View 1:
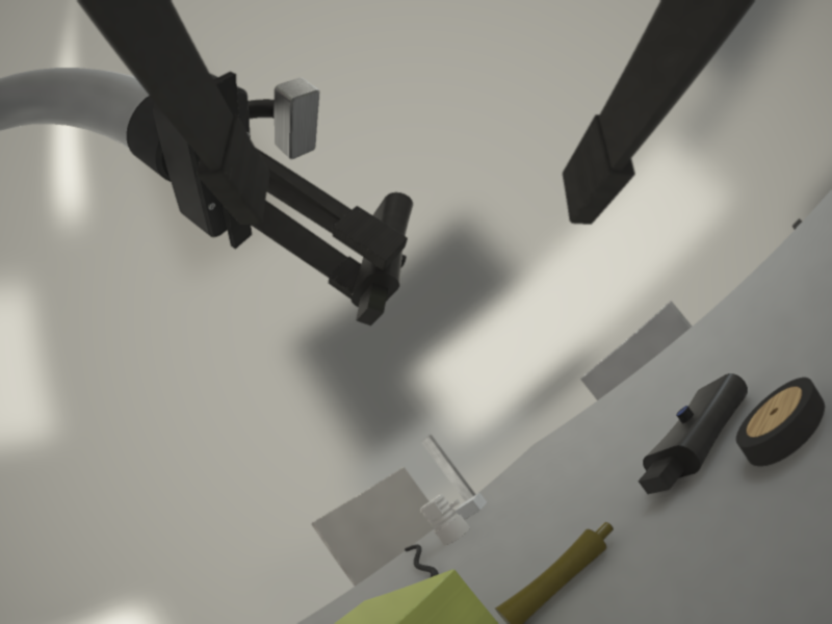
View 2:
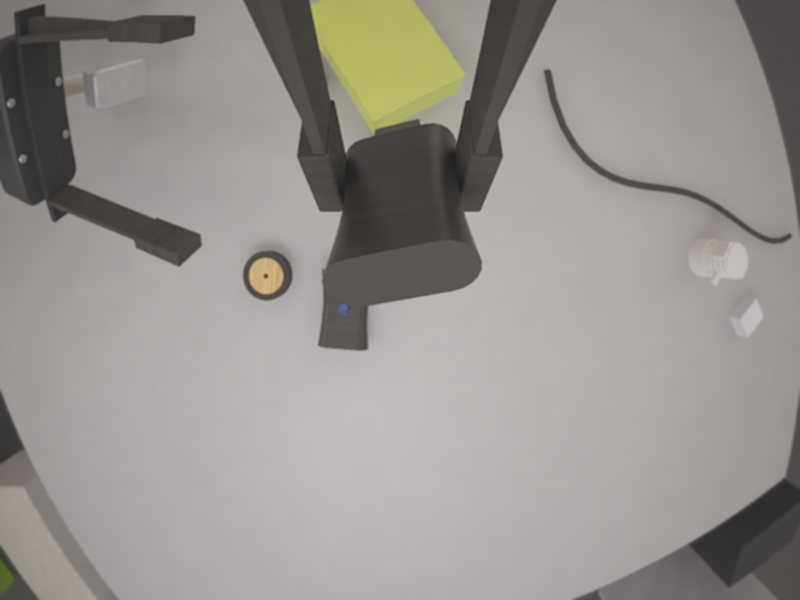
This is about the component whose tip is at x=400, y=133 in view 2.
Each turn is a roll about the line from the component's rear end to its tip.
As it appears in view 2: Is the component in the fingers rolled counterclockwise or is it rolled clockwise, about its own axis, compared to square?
counterclockwise
